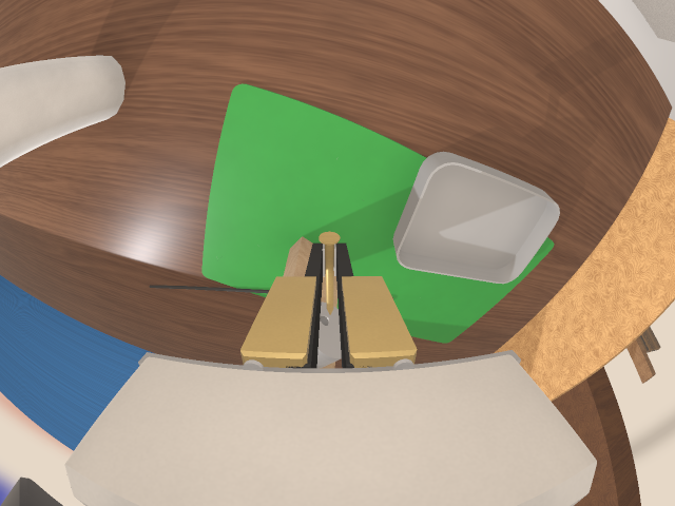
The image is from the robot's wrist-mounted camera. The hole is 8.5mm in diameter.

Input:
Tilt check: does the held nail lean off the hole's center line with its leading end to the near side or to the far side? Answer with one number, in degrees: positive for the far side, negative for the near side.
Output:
26.5
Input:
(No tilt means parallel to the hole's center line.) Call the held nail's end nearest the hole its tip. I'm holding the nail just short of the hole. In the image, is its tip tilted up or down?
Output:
Down
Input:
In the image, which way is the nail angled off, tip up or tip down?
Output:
Tip down
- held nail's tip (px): (330, 314)
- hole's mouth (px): (325, 320)
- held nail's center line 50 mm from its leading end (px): (329, 267)
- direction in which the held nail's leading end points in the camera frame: [-0.01, 0.79, 0.62]
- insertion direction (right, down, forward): [-0.65, 0.56, 0.51]
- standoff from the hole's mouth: 7 mm
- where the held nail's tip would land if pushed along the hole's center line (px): (325, 318)
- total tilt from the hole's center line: 40.3°
